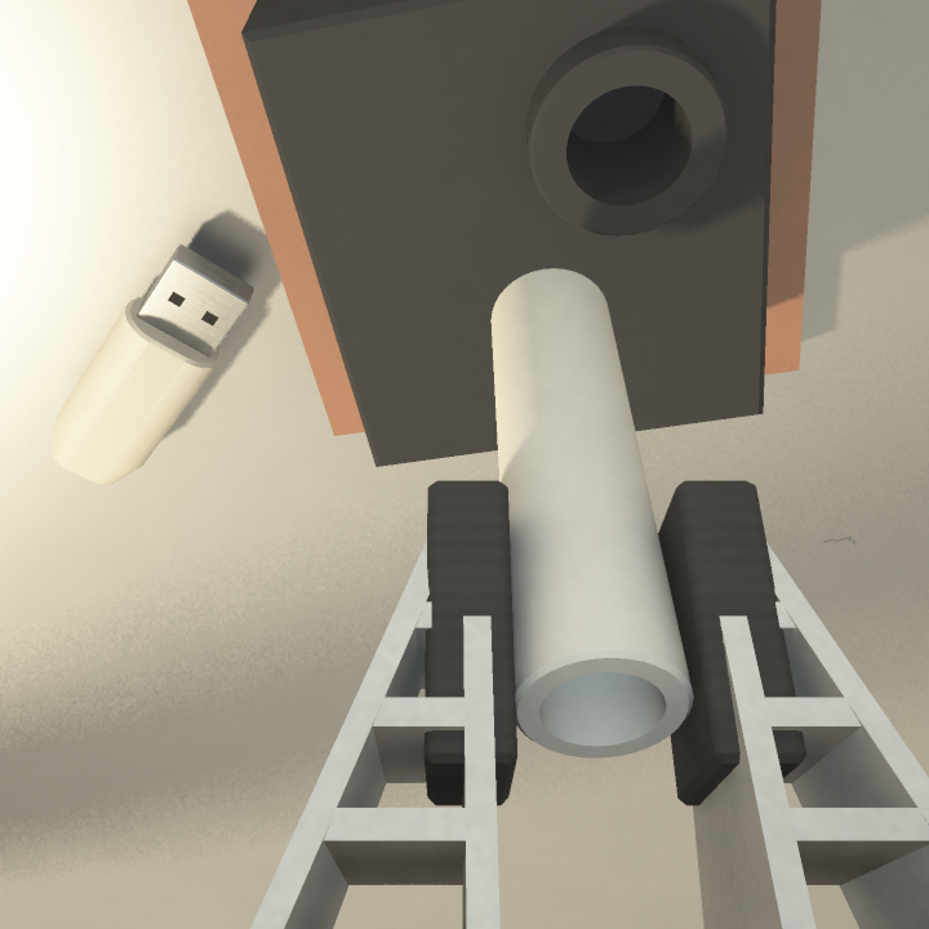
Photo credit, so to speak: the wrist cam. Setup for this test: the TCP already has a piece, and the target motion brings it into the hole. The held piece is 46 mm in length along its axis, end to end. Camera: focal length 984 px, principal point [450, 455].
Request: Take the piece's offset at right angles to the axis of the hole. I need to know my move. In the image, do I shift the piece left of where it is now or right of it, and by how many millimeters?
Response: Right of it, 11.2 mm

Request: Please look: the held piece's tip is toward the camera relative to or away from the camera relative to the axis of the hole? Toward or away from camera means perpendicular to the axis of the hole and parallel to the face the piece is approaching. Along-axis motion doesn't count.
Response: away

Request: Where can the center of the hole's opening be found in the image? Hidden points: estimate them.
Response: [629, 148]

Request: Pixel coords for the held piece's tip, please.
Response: [549, 320]

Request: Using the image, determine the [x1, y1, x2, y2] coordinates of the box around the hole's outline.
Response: [566, 85, 691, 205]

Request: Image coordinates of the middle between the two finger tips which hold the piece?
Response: [582, 519]

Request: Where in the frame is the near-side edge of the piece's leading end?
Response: [536, 270]

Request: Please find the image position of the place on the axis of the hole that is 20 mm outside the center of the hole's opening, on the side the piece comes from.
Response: [661, 248]

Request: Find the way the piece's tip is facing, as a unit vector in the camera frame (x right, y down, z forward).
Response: [0.00, -0.65, 0.76]

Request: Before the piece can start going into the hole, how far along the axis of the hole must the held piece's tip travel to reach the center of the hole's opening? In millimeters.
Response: 9.4 mm

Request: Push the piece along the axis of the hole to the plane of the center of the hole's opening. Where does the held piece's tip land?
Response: [543, 272]
